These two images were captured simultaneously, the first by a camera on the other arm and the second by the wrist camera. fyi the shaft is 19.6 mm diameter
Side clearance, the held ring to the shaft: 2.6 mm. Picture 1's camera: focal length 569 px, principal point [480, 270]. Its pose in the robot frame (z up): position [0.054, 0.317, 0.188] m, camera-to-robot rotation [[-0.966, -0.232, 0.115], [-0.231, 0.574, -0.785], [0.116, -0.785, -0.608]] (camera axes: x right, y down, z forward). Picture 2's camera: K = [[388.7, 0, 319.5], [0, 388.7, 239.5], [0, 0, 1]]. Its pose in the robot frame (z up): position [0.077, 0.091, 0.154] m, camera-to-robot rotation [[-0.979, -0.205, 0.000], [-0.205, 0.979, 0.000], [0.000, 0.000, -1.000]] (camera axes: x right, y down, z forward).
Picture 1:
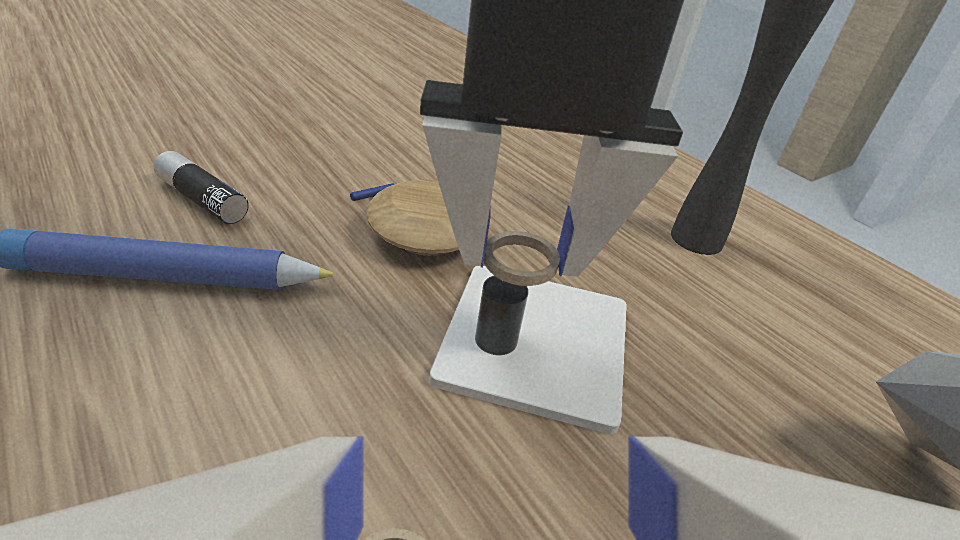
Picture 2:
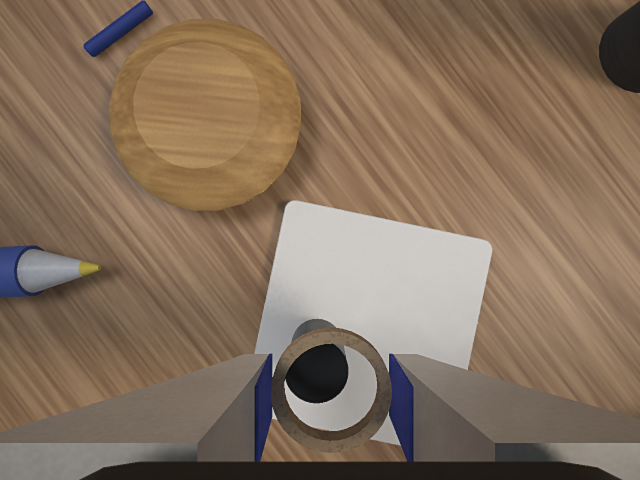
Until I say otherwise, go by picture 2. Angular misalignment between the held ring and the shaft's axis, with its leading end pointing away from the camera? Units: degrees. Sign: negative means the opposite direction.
0
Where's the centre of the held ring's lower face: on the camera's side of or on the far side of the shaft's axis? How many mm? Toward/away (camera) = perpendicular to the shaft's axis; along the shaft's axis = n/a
0.9 mm to the camera's side
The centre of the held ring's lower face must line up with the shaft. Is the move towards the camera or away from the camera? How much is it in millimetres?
0.9 mm away
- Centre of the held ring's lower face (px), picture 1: [520, 262]
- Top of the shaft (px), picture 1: [505, 288]
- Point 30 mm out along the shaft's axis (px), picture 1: [516, 230]
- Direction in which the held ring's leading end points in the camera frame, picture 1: [-0.12, 0.79, 0.61]
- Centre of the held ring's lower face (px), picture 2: [330, 384]
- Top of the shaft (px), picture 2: [316, 371]
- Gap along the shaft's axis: 13.9 mm
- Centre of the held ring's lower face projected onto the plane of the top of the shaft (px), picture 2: [329, 367]
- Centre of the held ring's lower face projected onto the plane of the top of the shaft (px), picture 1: [515, 288]
